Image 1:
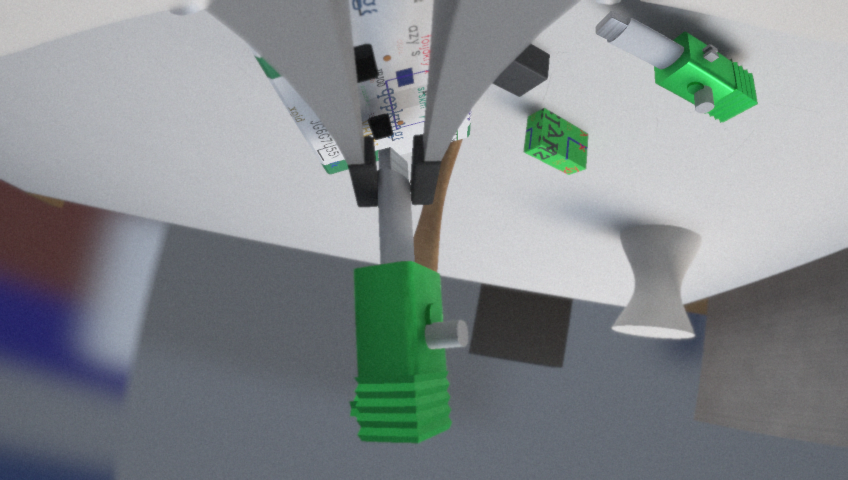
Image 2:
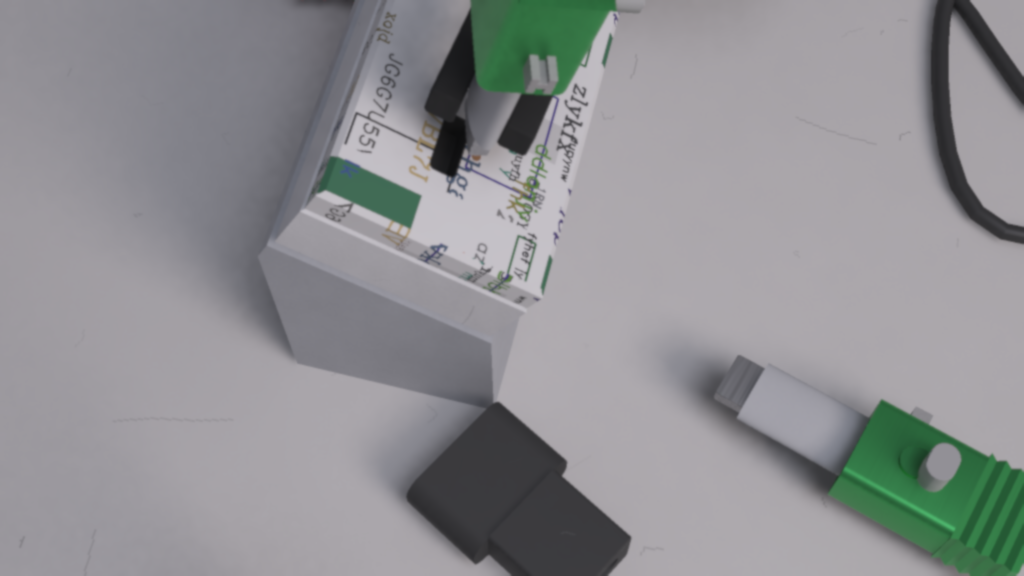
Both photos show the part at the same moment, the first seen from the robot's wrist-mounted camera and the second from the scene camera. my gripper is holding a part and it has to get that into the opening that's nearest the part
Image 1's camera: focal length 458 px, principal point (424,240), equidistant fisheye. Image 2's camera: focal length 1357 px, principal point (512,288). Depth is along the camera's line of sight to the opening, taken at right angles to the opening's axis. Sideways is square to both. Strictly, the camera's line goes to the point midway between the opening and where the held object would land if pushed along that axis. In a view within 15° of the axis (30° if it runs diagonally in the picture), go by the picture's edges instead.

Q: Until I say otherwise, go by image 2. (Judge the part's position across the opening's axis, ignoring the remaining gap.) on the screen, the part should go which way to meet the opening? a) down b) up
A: b
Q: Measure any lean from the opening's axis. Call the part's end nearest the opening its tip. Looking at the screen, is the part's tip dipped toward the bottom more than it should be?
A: Yes
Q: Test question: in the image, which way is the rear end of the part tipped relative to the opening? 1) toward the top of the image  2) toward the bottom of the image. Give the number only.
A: 1
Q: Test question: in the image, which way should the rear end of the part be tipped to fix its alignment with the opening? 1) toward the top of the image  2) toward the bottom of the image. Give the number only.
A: 2
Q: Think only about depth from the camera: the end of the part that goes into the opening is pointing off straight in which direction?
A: Away from the camera
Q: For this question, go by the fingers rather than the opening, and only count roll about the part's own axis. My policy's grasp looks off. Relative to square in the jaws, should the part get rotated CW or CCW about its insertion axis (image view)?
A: CW
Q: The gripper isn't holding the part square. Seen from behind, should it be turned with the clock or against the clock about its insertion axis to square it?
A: It should be turned with the clock.
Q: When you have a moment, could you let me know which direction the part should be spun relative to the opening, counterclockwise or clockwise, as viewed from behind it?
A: Clockwise
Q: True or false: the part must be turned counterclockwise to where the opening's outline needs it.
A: False
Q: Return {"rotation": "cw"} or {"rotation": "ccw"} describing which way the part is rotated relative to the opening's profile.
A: {"rotation": "ccw"}
